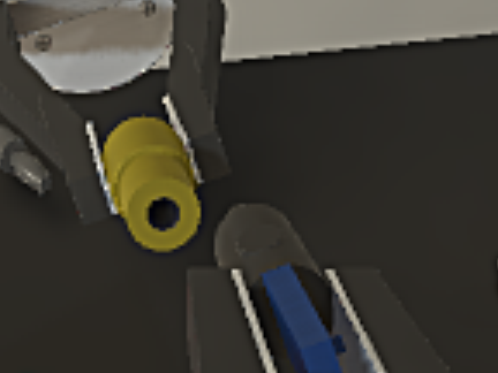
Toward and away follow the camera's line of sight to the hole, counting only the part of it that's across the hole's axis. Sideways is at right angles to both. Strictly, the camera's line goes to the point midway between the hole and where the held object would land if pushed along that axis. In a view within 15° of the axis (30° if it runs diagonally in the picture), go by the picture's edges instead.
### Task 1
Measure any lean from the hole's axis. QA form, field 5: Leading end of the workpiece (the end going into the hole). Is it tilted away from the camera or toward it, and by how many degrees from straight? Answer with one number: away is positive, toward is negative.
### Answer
4°

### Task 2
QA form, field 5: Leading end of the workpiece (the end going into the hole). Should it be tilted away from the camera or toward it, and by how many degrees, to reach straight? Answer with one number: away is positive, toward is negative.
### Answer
-4°

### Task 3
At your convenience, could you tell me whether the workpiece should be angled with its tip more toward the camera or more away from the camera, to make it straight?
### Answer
Toward

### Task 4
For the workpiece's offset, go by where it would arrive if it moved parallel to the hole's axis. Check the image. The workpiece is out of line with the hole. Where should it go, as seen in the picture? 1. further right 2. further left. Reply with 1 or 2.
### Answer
2

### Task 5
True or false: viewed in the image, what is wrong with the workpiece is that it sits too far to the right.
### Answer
True

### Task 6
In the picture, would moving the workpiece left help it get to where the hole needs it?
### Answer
Yes

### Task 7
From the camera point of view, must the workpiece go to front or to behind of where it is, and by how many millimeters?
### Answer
To behind, 8.9 mm

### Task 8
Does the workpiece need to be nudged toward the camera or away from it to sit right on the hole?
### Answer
Away from it
